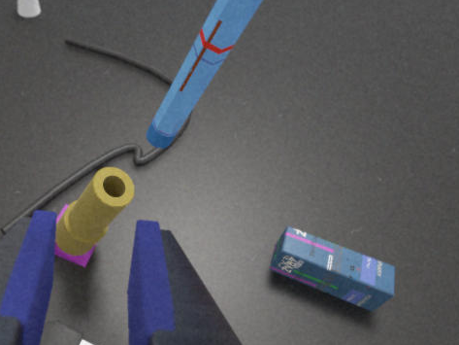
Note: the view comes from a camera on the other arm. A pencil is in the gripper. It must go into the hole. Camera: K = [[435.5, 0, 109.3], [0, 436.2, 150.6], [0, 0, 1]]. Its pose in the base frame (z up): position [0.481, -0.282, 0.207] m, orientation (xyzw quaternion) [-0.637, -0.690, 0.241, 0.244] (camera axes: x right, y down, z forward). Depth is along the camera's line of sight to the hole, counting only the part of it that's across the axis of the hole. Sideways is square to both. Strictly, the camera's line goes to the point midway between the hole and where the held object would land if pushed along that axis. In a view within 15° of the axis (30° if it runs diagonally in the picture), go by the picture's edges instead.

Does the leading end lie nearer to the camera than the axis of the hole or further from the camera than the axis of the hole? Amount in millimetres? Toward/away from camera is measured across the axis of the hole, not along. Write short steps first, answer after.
Leading end at [157, 138], hole at [114, 186]
Gap along the axis ≈ 31.7 mm
Pushed straight in, it lands at [125, 177]
Its miss has a component of 14.6 px further from the camera
Scale that way ≈ 1.97 px/mm
Offset = 14.6 / 1.97 = 7.4 mm
Answer: 7.4 mm further
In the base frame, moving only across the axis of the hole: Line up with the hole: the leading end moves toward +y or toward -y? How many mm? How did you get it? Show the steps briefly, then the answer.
Move to the right ≈ -1.3 mm, along [0.47, 0.82, -0.34]
Move further from the camera ≈ -7.4 mm, along [-0.87, 0.48, -0.06]
y: -1.3 × 0.82 + -7.4 × 0.48 = -4.6 mm
Answer: 4.6 mm -y
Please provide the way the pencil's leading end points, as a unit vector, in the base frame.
[-0.14, -0.20, -0.97]
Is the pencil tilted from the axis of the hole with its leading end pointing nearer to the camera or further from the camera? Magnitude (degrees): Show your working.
If it were straight, the pencil would be seen about 42° from end-on
It's seen about 38° from end-on
Its tail end leans 42 - 38 = 4° nearer to the camera, so its leading end points further from the camera
Answer: 4° further
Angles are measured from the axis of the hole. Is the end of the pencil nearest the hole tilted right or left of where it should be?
right
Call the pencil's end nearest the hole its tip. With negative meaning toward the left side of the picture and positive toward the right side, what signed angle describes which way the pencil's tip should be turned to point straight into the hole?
-6°
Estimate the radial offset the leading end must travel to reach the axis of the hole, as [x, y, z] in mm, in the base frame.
[5.8, -4.6, 0.9]
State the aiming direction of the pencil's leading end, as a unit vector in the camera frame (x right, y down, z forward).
[-0.22, 0.51, 0.83]
